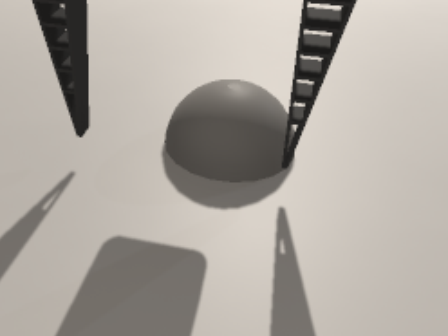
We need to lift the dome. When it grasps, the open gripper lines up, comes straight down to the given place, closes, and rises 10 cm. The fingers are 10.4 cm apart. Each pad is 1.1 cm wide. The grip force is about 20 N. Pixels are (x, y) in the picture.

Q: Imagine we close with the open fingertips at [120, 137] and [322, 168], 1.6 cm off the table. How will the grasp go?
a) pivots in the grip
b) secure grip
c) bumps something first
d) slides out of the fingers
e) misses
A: d
